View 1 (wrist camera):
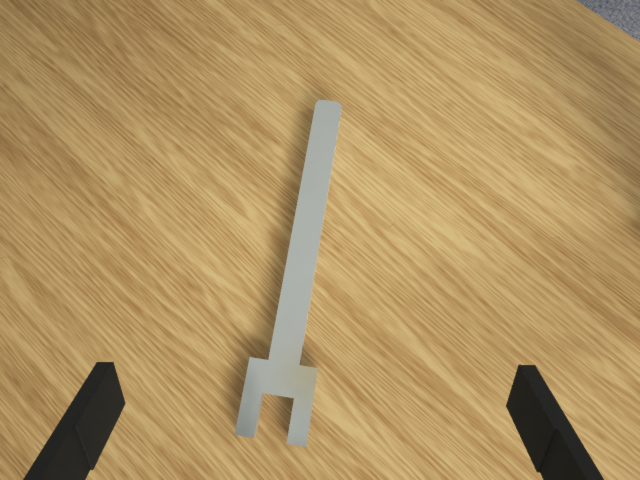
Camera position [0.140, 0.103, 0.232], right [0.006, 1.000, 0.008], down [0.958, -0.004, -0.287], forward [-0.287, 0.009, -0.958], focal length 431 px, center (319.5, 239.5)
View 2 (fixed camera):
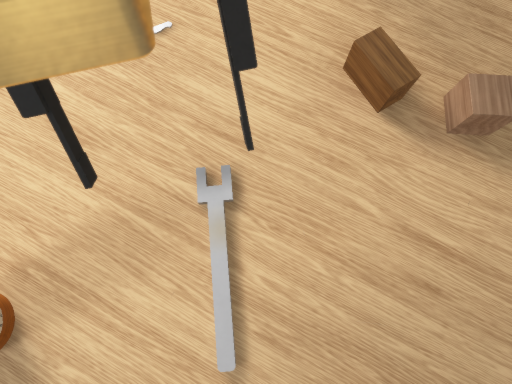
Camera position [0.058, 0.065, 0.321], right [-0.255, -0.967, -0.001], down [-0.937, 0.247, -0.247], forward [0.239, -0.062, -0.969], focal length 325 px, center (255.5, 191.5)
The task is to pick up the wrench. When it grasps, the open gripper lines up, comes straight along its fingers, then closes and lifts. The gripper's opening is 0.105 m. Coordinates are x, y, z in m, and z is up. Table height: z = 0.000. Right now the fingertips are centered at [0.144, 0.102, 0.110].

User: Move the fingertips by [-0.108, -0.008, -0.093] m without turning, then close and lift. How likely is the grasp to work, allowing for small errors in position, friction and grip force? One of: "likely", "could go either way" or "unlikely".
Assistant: unlikely

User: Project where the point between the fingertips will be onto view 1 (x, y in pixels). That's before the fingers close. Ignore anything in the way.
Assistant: [300, 169]

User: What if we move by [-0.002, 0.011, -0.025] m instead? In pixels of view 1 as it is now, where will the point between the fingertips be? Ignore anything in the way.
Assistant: [350, 376]

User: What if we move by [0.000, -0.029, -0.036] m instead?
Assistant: [232, 381]

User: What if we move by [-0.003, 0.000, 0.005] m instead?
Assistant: [316, 374]

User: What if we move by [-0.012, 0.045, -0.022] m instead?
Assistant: [454, 343]

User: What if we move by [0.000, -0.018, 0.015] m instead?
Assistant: [241, 387]

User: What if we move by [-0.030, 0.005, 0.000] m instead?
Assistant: [332, 274]

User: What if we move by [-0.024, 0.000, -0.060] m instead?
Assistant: [316, 318]
